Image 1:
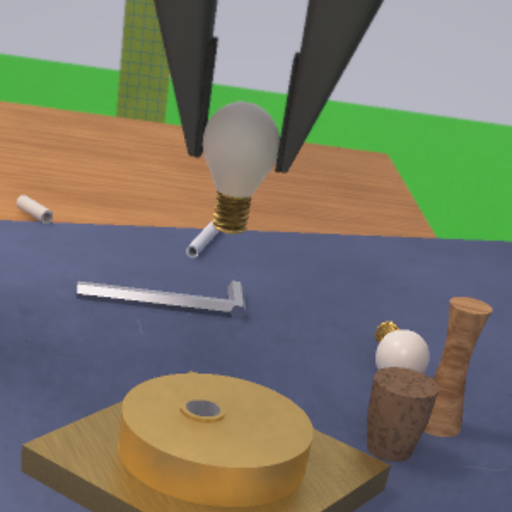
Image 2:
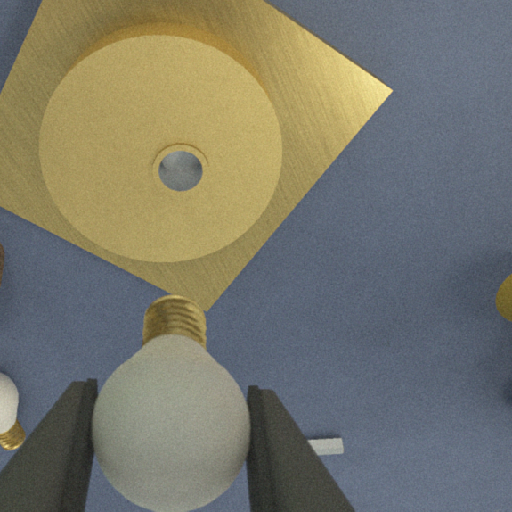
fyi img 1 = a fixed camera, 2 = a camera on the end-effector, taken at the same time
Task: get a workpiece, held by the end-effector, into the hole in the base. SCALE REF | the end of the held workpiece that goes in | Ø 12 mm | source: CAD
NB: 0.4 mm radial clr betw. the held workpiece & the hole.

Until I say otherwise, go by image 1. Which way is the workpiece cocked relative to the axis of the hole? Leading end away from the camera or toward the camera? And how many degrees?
0.1° away
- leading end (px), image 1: (229, 227)
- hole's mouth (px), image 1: (203, 408)
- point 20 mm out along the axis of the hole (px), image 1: (210, 357)
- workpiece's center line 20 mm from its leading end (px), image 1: (238, 165)
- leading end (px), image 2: (175, 317)
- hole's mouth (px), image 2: (180, 171)
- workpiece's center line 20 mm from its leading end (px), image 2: (172, 394)
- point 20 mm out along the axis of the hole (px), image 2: (179, 204)
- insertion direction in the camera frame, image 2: [0.04, -0.55, 0.84]
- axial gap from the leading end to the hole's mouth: 66 mm
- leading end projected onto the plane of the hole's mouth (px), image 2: (180, 171)
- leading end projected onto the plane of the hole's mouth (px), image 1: (203, 408)
